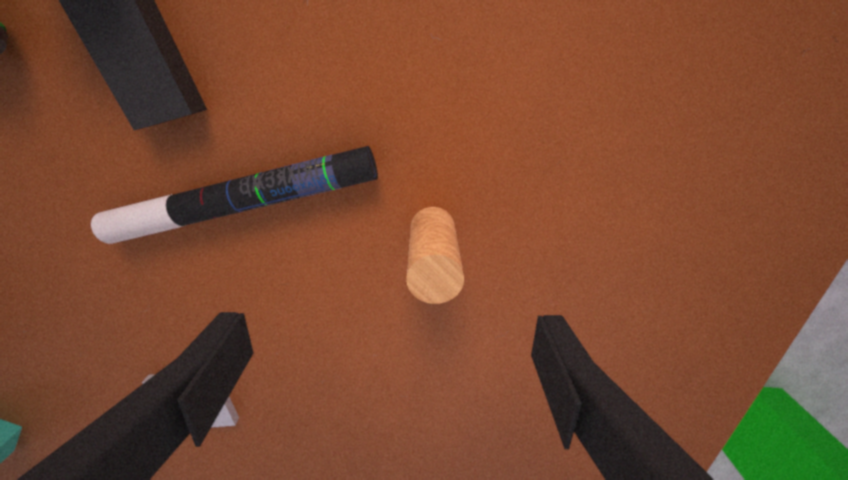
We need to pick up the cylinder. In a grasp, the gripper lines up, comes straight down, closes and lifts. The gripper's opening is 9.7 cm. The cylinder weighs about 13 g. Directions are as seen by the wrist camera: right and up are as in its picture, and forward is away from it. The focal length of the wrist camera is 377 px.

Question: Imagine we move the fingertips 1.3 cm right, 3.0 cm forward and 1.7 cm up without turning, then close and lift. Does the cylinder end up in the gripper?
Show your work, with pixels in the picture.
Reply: Open fingertips: (312, 273) and (542, 276)
Their height above the table: 4.5 cm
Way in: clear.
The fingers overlap it by 0.6 cm from their tips.
Width at the pads: 2.3 cm
Once gripped, the pads press on it head-on.
Weight: about 13 g
Center of mass: (433, 250), 0.2 cm horizontally from the middle of where it's gripped
The pads can hold that.
Answer: Yes.

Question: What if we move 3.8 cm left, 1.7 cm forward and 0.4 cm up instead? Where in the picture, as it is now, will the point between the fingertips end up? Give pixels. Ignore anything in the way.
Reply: (297, 311)

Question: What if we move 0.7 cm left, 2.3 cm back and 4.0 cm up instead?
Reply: (361, 211)

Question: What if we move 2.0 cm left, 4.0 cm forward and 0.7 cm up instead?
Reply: (354, 296)

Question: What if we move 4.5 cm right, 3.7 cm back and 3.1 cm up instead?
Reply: (564, 244)
